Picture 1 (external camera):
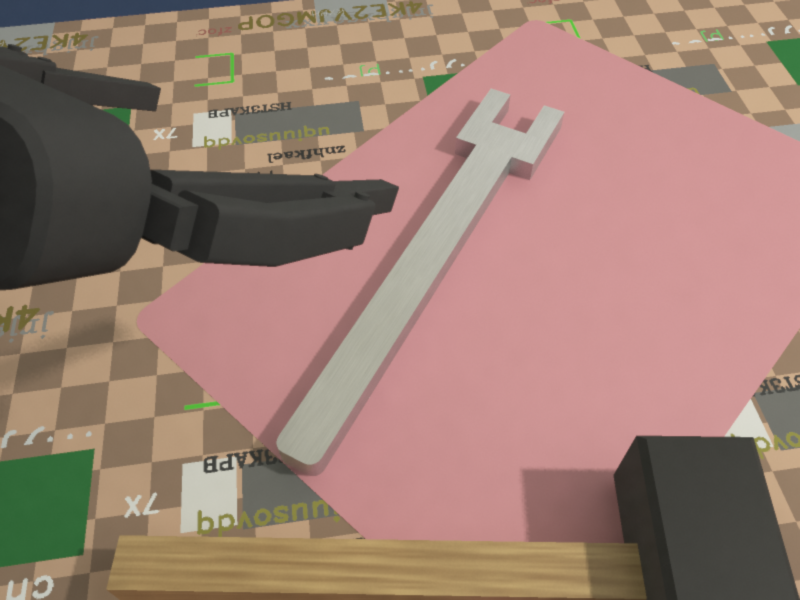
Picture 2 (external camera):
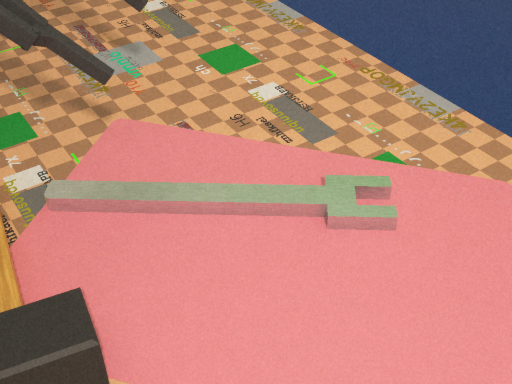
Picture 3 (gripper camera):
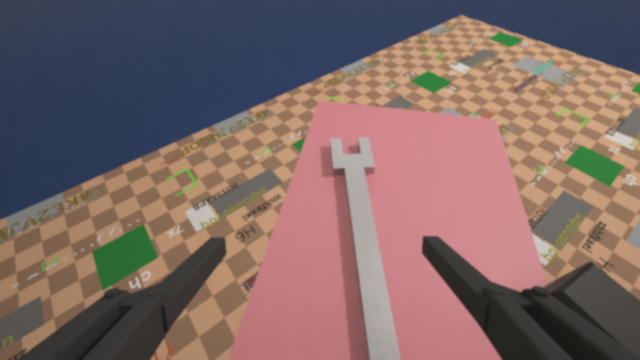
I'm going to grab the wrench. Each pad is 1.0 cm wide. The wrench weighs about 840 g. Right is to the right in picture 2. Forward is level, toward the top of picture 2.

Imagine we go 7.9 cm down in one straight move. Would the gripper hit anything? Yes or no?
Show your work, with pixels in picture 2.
Path of the gripper's tip: (128, 38) to (140, 125)
Height above the table: 12.7 cm to 4.8 cm
Nothing is in the way.
Answer: No
